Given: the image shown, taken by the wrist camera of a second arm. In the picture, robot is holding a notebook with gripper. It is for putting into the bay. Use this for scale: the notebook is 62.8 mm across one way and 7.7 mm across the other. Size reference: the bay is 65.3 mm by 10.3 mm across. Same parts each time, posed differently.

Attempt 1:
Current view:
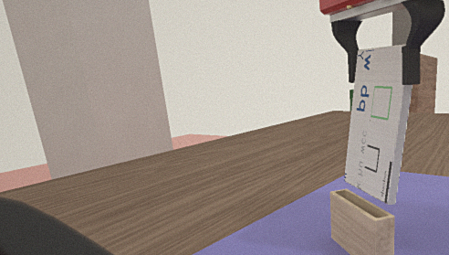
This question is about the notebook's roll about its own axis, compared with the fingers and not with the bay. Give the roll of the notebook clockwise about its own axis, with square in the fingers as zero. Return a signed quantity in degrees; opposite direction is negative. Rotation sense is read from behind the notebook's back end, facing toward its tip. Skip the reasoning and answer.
0
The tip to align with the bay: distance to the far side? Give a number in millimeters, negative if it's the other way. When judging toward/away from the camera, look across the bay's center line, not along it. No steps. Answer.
0
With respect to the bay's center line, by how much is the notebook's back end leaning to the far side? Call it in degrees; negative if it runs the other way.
4
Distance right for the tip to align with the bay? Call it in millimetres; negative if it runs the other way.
-6
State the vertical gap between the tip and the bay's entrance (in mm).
8 mm

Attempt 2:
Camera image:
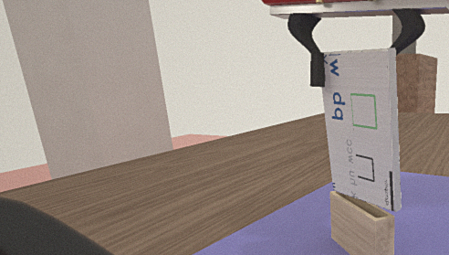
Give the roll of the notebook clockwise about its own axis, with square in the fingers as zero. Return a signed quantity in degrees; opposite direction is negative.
19
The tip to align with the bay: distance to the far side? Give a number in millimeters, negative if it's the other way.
8
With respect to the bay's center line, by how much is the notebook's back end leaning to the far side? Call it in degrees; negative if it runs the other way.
-5
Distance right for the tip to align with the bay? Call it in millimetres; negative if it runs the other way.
-4
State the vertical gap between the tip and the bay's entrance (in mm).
5 mm

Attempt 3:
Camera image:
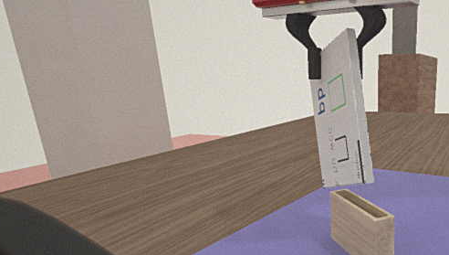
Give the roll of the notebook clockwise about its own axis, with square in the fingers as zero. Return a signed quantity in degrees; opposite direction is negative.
29
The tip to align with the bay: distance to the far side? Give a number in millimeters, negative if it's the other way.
4
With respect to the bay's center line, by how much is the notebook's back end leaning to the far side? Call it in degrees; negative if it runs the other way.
17
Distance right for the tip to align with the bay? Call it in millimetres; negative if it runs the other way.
9
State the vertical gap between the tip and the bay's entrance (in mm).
14 mm

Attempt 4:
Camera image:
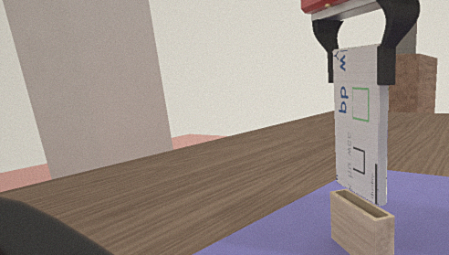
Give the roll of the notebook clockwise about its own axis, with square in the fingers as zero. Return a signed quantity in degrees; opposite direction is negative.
0
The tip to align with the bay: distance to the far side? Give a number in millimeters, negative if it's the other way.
0
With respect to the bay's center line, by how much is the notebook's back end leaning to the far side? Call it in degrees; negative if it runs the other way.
0
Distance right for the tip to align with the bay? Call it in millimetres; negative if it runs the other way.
0
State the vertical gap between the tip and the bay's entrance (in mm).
8 mm

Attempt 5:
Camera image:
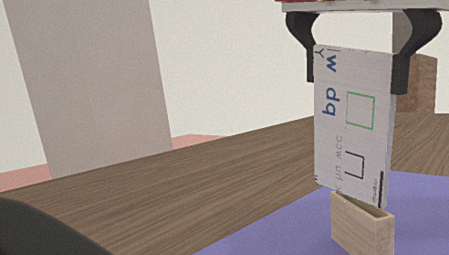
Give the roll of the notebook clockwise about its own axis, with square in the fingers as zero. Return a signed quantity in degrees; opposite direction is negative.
-2
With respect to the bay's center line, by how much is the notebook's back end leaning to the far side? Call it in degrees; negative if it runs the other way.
-9
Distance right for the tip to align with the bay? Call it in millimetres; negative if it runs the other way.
8
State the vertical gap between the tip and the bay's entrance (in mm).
7 mm

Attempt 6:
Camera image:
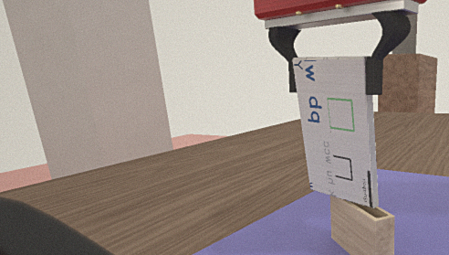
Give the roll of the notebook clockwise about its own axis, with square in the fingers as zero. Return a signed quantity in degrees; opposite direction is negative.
0
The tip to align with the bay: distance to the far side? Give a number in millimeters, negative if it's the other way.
-6
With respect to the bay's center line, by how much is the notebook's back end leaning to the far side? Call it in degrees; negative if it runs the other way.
-6
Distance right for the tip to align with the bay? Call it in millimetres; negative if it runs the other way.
12
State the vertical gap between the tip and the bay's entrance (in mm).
2 mm

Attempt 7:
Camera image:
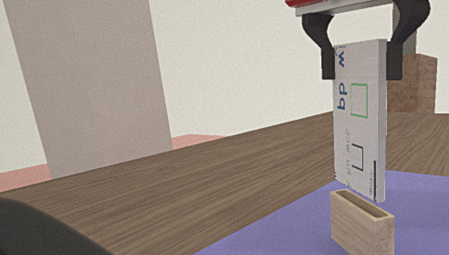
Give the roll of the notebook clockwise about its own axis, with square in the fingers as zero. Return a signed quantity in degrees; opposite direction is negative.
14
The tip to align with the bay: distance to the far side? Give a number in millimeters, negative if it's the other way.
1
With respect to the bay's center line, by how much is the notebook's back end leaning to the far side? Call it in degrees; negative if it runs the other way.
0
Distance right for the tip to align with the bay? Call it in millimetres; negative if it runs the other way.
1
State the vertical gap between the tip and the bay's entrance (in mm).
10 mm

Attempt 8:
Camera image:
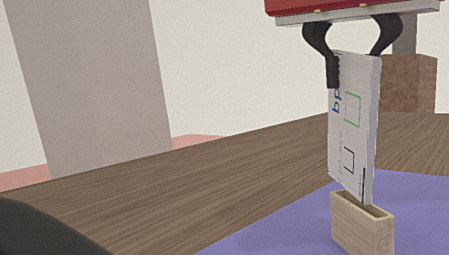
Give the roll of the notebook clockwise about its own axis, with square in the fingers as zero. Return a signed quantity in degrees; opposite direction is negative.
31
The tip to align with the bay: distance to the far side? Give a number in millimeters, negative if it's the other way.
-20
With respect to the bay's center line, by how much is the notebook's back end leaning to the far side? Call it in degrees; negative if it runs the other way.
-7
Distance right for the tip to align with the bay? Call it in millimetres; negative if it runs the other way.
8
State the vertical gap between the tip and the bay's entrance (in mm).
5 mm
